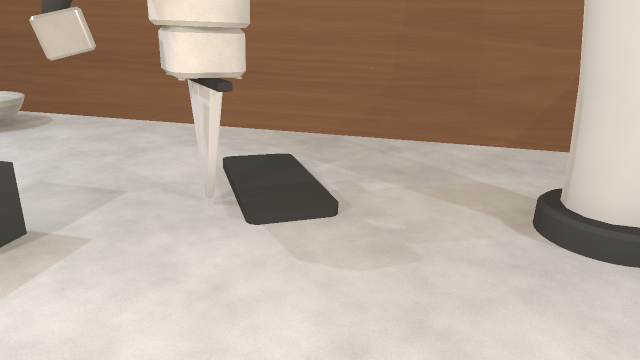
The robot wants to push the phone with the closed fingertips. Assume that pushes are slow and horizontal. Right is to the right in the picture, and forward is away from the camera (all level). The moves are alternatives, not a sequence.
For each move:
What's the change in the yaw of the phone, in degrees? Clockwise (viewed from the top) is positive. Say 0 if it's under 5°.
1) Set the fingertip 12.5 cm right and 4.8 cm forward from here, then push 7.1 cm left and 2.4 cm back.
18
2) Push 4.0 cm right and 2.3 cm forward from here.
-11
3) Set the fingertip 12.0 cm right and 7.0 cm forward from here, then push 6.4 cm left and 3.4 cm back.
7
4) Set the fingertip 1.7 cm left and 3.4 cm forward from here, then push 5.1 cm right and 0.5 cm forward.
0
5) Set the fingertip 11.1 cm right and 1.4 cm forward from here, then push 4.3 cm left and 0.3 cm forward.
12
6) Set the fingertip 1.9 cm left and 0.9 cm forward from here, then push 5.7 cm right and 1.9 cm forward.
-12
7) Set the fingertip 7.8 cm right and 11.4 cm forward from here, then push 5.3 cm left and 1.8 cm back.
-21
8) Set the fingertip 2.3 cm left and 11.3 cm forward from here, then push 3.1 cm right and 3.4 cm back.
0
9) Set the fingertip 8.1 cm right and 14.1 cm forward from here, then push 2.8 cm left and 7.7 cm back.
-12
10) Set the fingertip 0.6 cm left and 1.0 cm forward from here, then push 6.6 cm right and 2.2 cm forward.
-26
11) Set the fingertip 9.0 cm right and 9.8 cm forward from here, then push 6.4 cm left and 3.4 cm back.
-28
